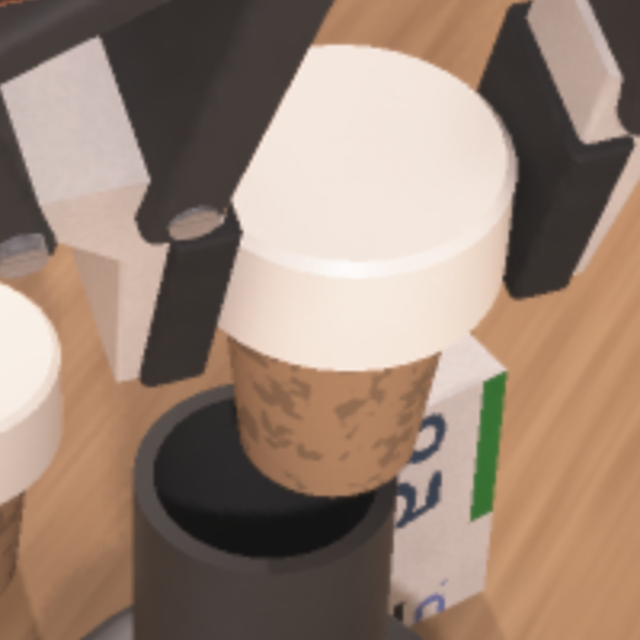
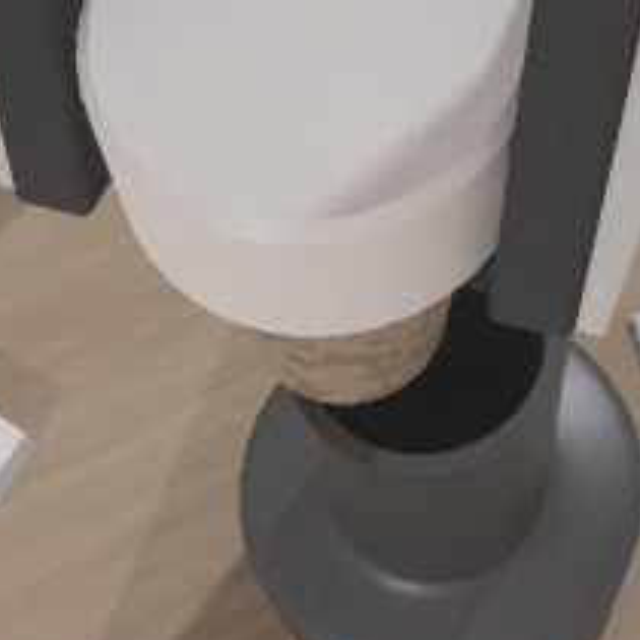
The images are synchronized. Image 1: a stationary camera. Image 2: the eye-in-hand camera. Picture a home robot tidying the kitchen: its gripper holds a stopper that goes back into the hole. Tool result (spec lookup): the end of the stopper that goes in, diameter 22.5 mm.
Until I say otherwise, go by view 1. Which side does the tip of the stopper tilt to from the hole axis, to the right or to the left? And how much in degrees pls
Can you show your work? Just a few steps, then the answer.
Tip at [327, 428]
30 mm back along its center line: [343, 218]
If it were straight, that would be at [339, 206]
The difference has a component of 4.2 px to the right
At about 10.47 px/mm, that's 4.2 / 10.47 = 0.4 mm
Its back end leans asin(0.4 / 30) = 1° that way, so its tip points to the left
So: left, 1°

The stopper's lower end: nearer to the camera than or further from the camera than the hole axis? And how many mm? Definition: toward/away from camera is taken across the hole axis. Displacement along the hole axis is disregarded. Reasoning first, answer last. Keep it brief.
View 1: tip at [327, 428], hole at [265, 474]
View 2: tip at [347, 312], hole at [424, 339]
Let g be the gap along the axis, d the offset away from view 1's camera, and s the offset to the right in view 1
s ≈ 6.1 mm
In view 1 it looks 4.9 mm out along the axis: 0.69 g + 0.72 d - 0.01 s = 4.9
In view 2 it looks 3.2 mm out along the axis: 0.41 g - 0.64 d + 0.65 s = 3.2
Solving: g = 3.6 mm, d = 3.5 mm
So: further, 3.5 mm

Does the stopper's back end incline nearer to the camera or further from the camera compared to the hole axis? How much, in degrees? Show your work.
Tip at [327, 428]
30 mm back along its center line: [343, 218]
If it were straight, that would be at [339, 206]
The difference has a component of 11.5 px nearer to the camera
At about 6.9 px/mm, that's 11.5 / 6.9 = 1.7 mm
Its back end leans asin(1.7 / 30) = 3° that way, so its tip points further from the camera
So: nearer, 3°

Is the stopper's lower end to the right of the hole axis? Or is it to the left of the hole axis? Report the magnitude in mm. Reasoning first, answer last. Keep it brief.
Tip at [327, 428], hole at [265, 474]
Gap along the axis ≈ 3.6 mm
Pushed straight in, it lands at [326, 452]
Its miss has a component of 59.9 px to the right
Scale that way ≈ 9.76 px/mm
Offset = 59.9 / 9.76 = 6.1 mm
So: right, 6.1 mm
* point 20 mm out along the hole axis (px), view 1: [270, 331]
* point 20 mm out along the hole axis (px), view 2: [413, 233]
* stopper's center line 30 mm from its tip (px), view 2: [319, 108]
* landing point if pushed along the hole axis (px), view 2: [351, 329]

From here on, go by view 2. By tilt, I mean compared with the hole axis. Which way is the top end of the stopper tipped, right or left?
It's tipped right.

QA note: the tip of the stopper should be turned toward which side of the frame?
Right
